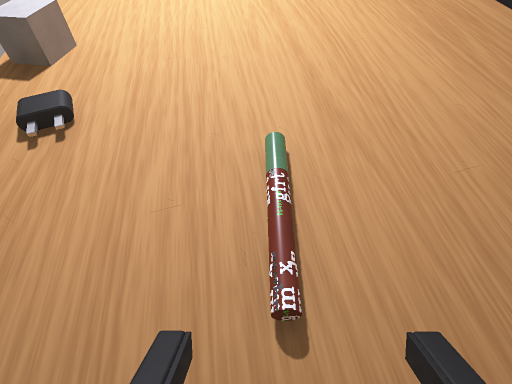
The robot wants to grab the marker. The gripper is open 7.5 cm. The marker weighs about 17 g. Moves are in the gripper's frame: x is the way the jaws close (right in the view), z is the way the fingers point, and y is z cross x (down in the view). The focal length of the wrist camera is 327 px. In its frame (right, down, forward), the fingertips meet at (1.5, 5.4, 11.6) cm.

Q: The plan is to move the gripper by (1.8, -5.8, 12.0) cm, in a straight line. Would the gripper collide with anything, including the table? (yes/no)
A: no

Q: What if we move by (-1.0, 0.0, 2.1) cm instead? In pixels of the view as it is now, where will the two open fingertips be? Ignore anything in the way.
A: (181, 313) and (360, 313)

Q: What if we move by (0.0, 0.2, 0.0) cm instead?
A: (192, 349) and (405, 350)

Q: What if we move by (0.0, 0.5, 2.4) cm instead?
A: (205, 320) and (381, 320)

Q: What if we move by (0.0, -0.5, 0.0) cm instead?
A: (191, 331) and (406, 331)
